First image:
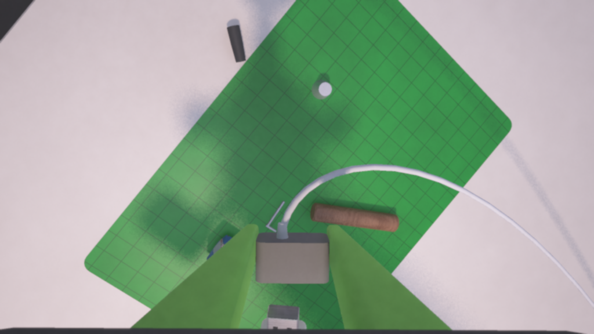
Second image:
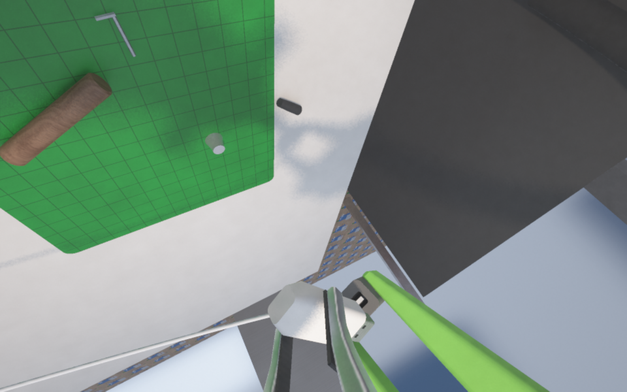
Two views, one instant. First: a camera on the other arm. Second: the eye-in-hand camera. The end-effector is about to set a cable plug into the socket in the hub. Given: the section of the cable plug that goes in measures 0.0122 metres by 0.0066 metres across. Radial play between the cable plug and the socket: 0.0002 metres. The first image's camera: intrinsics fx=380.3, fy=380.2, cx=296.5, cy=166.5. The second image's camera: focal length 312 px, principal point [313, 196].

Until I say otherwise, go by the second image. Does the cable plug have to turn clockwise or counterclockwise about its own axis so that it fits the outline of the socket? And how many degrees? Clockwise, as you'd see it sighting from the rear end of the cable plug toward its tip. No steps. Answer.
4° clockwise
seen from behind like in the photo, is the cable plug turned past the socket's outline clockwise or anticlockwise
anticlockwise
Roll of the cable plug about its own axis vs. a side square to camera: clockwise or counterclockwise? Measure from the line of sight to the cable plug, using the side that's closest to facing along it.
Clockwise
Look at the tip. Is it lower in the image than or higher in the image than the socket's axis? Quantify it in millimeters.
7.6 mm lower
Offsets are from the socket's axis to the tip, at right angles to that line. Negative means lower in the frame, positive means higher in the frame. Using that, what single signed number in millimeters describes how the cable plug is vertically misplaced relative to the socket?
-7.6 mm
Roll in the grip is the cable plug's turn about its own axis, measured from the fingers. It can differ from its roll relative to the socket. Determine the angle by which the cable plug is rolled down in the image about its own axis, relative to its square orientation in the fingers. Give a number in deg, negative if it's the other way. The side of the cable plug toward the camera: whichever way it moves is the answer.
-13
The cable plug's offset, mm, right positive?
6.5 mm
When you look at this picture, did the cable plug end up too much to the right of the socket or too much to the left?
right
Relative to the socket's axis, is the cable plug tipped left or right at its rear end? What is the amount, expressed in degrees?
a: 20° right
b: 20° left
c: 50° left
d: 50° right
b
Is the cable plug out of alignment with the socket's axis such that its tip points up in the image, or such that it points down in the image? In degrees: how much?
20° down
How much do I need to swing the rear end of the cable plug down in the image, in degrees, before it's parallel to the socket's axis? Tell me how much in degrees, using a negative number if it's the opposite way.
20
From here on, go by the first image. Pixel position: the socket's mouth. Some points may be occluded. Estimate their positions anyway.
[281, 276]
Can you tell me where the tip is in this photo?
[283, 312]
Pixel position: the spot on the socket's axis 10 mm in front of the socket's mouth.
[281, 299]
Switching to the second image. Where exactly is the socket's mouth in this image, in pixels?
[355, 304]
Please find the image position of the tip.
[363, 327]
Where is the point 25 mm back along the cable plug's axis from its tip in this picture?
[328, 317]
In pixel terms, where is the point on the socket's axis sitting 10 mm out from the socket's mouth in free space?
[349, 308]
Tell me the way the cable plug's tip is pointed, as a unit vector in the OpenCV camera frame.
[0.66, 0.42, 0.62]
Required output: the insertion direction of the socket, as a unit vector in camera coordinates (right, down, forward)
[0.40, 0.12, 0.91]
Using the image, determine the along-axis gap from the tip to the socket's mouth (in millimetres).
10.7
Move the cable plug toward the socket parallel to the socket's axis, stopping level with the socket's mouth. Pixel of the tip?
[368, 321]
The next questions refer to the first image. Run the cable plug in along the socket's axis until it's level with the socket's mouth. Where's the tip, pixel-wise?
[283, 285]
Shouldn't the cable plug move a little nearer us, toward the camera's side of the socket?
No
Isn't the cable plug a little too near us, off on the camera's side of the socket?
Yes
